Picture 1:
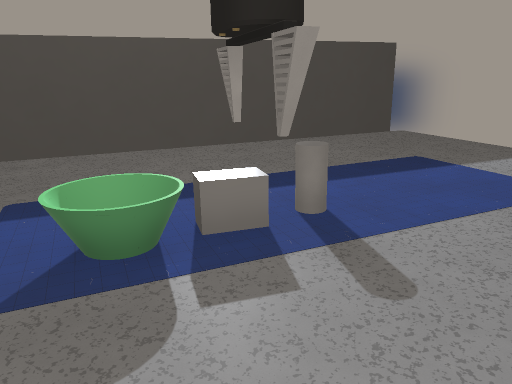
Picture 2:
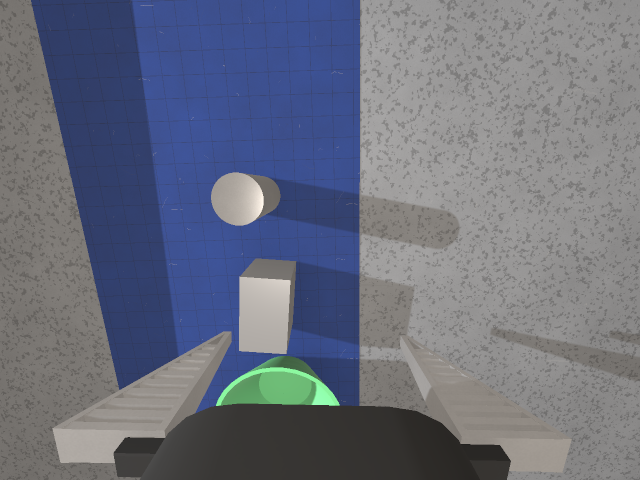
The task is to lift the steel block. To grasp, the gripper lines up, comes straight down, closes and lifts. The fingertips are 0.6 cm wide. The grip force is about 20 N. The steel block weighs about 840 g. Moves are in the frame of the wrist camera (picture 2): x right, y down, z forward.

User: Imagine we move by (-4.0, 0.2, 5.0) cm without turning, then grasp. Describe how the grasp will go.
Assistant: It's held firmly, and lifts cleanly.

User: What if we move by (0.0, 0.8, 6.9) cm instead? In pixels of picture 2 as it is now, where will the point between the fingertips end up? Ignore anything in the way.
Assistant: (317, 316)

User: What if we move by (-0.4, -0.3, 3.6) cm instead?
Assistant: (310, 315)
